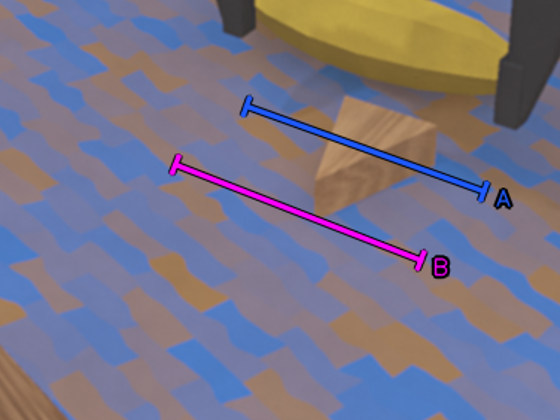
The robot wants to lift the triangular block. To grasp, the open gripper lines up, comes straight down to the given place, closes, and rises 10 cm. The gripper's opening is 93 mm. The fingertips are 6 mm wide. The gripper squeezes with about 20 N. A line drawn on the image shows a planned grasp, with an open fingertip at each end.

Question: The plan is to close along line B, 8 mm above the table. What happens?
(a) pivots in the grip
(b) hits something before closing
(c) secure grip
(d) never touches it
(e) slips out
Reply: d
